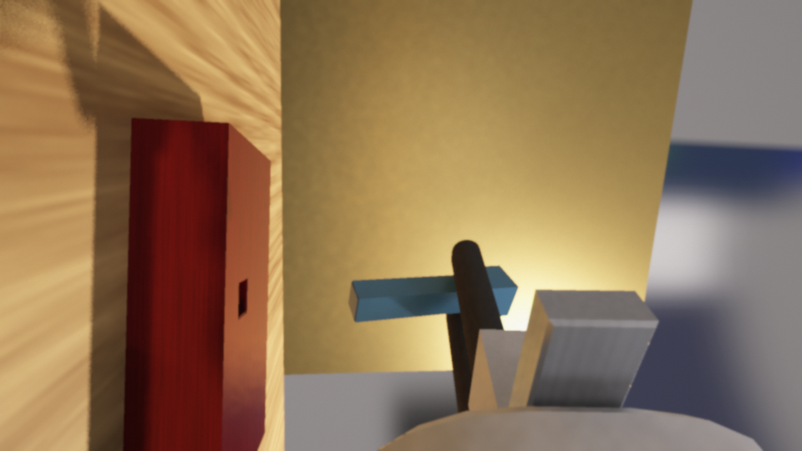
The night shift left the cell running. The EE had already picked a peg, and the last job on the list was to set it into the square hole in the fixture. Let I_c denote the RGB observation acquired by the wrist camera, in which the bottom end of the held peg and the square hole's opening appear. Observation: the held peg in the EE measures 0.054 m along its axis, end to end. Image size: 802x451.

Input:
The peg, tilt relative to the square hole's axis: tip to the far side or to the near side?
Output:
near side
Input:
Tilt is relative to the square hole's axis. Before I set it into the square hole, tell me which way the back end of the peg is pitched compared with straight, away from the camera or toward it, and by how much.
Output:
Away from the camera by 13°
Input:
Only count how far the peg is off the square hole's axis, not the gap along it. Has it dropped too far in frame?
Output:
Yes
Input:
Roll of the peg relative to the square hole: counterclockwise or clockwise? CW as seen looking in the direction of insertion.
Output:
counterclockwise
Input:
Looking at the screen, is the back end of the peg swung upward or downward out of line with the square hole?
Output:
upward
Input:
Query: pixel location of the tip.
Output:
(352, 301)
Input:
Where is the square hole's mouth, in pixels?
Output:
(243, 298)
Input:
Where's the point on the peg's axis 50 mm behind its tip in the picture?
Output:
(496, 290)
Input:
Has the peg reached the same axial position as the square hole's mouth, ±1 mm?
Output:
no
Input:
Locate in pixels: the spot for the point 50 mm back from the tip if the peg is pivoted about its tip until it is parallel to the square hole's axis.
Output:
(514, 300)
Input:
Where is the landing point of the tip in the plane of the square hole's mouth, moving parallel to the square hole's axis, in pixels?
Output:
(242, 301)
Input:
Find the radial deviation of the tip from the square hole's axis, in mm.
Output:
1 mm
